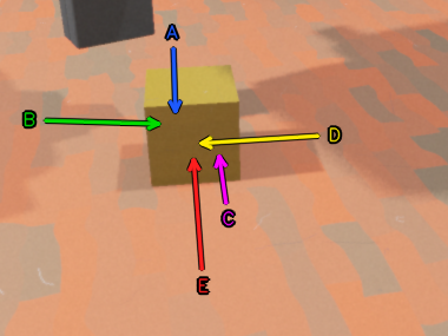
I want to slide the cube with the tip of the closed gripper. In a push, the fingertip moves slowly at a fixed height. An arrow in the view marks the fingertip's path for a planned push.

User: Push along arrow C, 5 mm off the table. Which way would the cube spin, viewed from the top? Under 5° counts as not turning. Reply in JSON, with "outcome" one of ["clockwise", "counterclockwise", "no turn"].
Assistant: {"outcome": "counterclockwise"}
